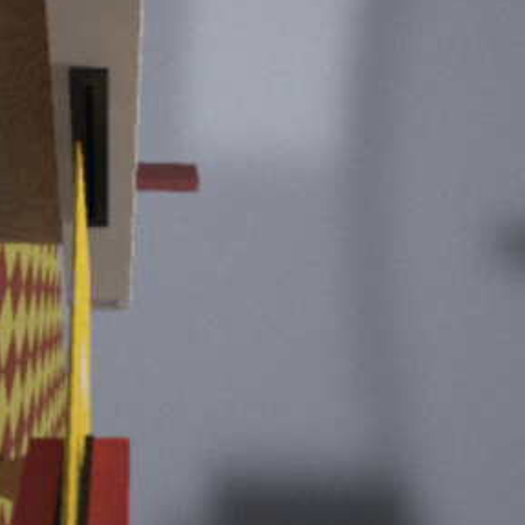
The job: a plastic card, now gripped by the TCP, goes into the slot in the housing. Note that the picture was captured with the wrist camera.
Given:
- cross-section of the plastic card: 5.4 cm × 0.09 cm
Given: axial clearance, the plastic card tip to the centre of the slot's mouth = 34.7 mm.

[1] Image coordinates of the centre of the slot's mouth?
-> [90, 158]
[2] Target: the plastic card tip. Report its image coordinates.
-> [83, 219]
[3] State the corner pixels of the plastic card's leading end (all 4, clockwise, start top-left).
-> [76, 146], [80, 145], [89, 279], [86, 279]
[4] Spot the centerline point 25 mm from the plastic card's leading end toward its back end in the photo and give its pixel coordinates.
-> [82, 291]
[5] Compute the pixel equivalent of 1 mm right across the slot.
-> 3.0
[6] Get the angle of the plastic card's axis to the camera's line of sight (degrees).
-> 44
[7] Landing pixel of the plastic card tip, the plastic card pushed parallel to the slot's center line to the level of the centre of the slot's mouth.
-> [91, 146]
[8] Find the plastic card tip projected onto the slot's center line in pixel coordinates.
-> [82, 232]
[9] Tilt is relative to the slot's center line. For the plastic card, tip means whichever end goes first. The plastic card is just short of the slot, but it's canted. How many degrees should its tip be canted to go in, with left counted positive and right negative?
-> -3°
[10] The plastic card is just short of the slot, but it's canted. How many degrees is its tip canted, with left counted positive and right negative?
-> +3°
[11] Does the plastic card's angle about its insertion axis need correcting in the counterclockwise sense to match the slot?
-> No.
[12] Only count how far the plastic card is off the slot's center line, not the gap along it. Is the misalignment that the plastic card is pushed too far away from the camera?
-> No
